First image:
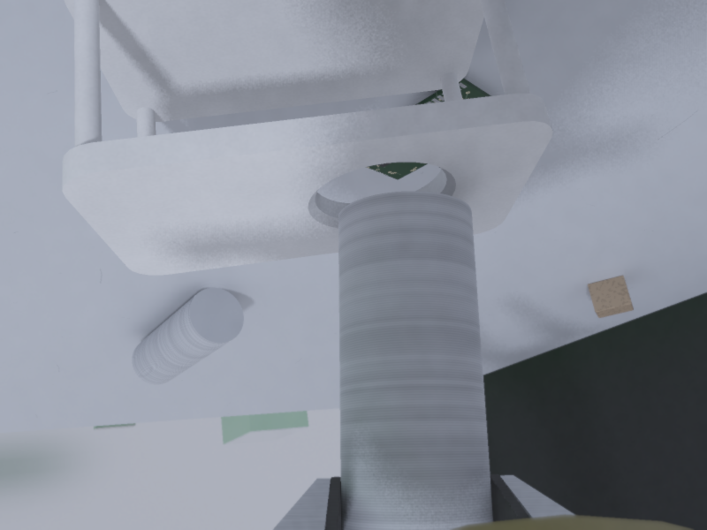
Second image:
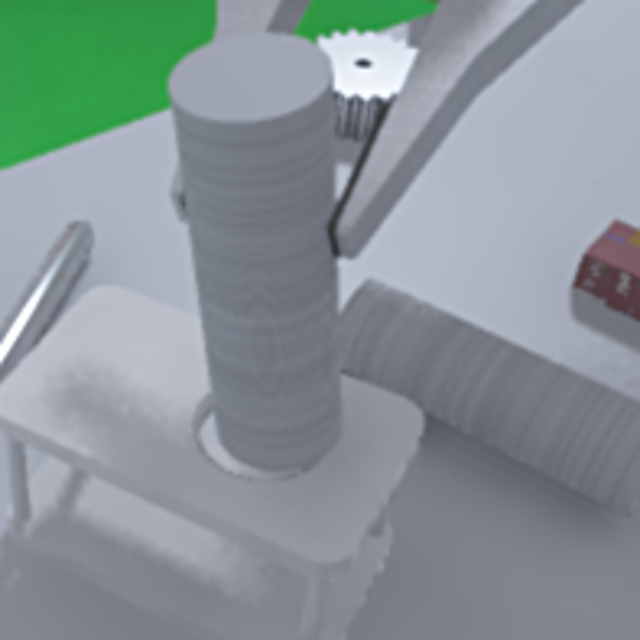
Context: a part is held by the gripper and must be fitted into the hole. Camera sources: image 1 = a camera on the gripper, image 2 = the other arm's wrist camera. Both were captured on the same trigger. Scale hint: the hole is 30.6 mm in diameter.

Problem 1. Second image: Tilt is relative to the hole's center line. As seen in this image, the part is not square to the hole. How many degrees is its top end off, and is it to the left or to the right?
8 degrees, to the left

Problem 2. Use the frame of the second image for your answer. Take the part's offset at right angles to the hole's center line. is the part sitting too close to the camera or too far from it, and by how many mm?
too close to the camera, 2.3 mm

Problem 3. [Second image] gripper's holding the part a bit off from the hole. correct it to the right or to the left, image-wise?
to the left
